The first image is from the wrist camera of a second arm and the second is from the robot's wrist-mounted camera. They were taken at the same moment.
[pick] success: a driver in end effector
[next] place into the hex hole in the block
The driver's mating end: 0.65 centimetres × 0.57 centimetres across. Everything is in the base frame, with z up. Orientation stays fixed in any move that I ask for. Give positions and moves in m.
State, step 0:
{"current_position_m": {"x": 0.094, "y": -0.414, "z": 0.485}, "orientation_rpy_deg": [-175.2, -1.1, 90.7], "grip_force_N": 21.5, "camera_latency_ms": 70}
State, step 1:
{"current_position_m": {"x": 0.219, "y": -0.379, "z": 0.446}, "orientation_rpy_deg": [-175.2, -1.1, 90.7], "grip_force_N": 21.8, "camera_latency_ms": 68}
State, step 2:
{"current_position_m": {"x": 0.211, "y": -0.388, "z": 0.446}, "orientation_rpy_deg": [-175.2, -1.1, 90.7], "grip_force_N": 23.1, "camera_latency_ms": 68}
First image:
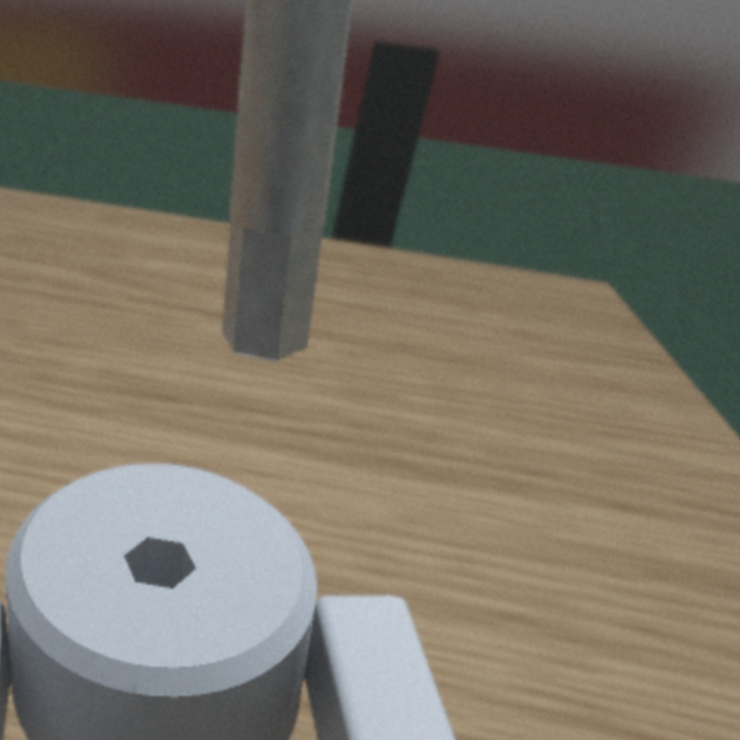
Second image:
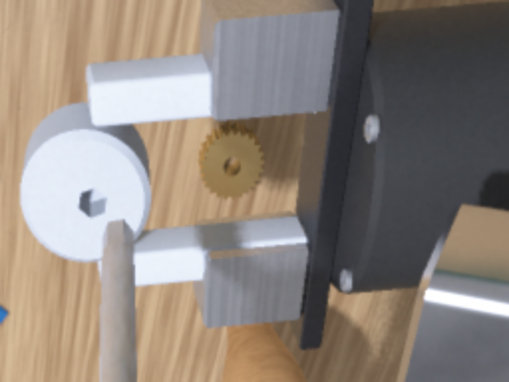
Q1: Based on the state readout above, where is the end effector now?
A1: {"x": 0.211, "y": -0.388, "z": 0.446}

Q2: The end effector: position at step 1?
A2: {"x": 0.219, "y": -0.379, "z": 0.446}
